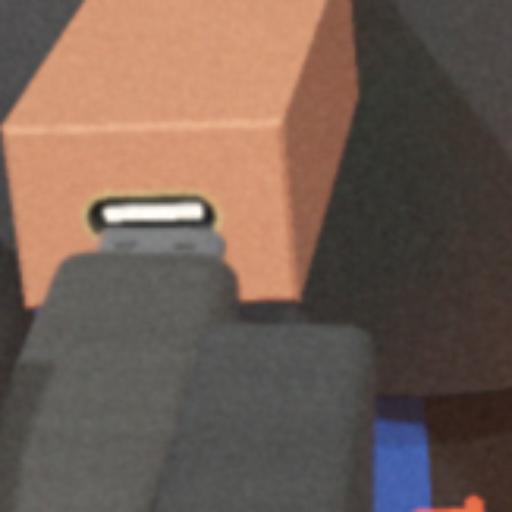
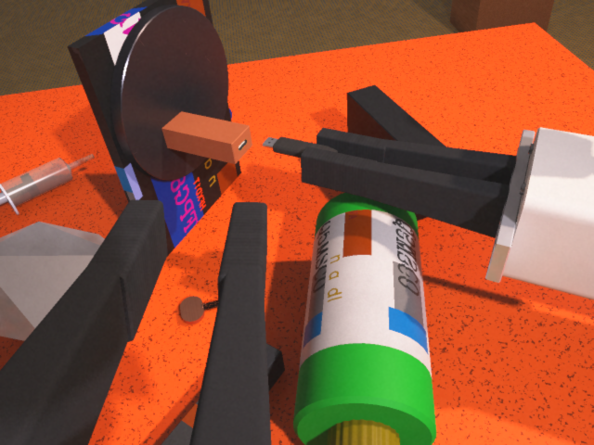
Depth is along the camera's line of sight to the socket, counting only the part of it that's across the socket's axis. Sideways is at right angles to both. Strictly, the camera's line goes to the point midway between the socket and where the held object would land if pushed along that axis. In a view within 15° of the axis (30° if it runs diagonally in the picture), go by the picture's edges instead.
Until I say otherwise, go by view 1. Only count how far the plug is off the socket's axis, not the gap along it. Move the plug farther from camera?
Yes
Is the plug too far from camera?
No
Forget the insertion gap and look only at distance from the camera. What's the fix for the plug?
Move it away from the camera.
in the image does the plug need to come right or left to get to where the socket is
left
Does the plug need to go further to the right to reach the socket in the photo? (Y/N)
N
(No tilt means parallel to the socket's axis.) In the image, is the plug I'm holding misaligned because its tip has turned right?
No
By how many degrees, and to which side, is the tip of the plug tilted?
2° to the left
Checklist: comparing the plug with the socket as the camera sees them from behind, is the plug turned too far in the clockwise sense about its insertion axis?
Yes
